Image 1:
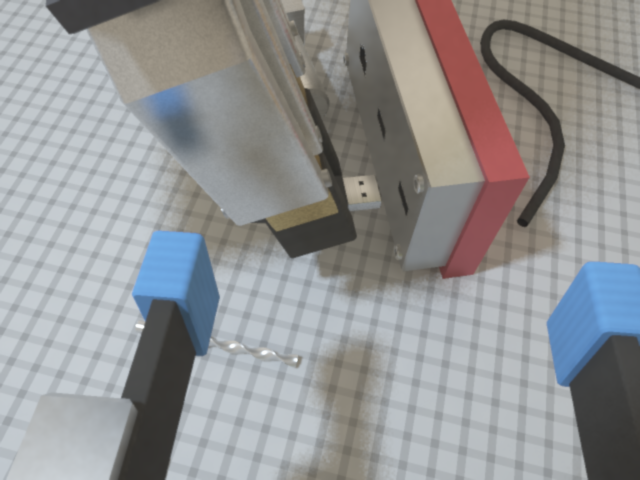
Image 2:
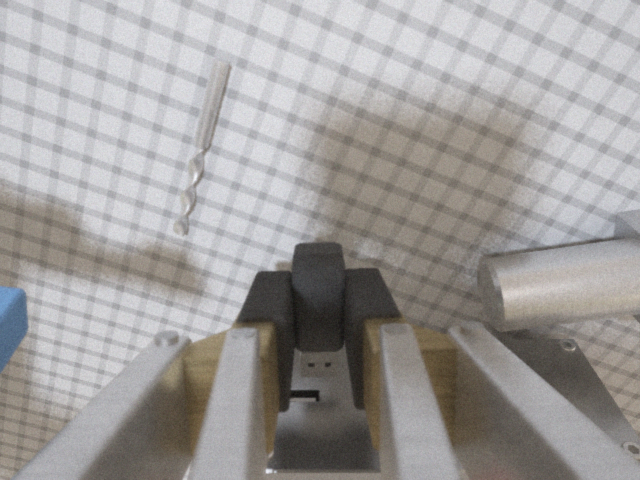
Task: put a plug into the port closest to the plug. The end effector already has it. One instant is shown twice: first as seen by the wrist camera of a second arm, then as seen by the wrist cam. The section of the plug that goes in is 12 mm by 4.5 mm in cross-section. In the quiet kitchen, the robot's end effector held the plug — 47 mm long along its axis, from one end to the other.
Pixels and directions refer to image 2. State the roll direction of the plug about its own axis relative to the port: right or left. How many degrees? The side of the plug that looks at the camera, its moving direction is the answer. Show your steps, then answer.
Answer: Across its tip, its midline runs from (301, 373) to (338, 372)
Matched to the port, that would run from (301, 372) to (338, 372)
So it's rolled about 2° right
Answer: Right, 2°

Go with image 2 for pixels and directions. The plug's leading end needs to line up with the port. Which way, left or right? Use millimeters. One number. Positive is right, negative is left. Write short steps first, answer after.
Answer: Tip at (319, 372), port at (300, 395)
Gap along the axis ≈ 7.4 mm
Pushed straight in, it lands at (320, 388)
Its miss has a component of 19.7 px right
Scale that way ≈ 3.04 px/mm
Offset = 19.7 / 3.04 = 6.5 mm
Answer: -6.5

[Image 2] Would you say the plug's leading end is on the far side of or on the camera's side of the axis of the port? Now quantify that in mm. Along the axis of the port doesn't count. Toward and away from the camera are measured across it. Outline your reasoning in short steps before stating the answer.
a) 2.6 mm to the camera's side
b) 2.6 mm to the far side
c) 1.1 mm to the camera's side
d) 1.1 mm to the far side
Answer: Image 2: tip at (319, 372), port at (300, 395)
Image 1: tip at (377, 191), port at (403, 198)
Let g be the gap along the axis, d the offset away from image 2's camera, and s the offset to the right in image 2
s ≈ 6.5 mm
In image 2 it looks 6.7 mm out along the axis: 0.67 g + 0.74 d - 0.02 s = 6.7
In image 1 it looks 8.7 mm out along the axis: 0.97 g + 0.21 d + 0.16 s = 8.7
Solving: g = 7.3 mm, d = 2.6 mm
Answer: b

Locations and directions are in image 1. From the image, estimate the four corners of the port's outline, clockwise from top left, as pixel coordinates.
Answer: (400, 180), (408, 209), (406, 216), (398, 188)

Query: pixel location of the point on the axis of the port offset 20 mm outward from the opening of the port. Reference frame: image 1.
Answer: (346, 205)

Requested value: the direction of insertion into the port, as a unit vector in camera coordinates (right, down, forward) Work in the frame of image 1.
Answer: [0.99, -0.13, 0.11]

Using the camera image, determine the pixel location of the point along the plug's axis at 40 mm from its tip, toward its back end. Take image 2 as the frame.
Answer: (318, 269)

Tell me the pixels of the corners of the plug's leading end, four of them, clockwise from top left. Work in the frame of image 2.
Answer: (301, 368), (337, 367), (338, 377), (301, 378)

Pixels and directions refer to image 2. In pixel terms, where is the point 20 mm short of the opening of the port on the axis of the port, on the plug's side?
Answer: (297, 349)

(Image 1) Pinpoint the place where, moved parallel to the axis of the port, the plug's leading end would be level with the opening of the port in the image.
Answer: (397, 188)

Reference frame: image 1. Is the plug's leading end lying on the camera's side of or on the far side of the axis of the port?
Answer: Far side

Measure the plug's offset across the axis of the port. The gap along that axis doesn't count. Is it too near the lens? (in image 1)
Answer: No

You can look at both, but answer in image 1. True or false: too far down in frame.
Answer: False

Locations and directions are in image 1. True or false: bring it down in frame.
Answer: True
